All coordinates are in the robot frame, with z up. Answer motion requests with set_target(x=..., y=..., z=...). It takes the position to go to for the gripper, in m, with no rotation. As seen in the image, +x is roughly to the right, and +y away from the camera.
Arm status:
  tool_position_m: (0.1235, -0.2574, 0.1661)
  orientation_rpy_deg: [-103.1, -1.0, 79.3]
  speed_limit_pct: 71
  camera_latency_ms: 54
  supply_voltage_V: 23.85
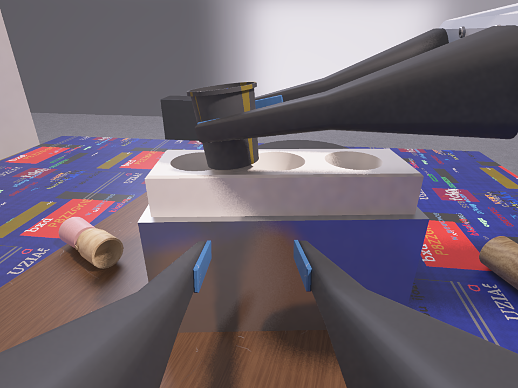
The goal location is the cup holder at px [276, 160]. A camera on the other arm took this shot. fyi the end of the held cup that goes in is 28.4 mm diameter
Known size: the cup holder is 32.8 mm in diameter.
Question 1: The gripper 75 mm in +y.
set_target(x=0.1235, y=-0.1824, z=0.1661)
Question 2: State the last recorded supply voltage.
23.85 V
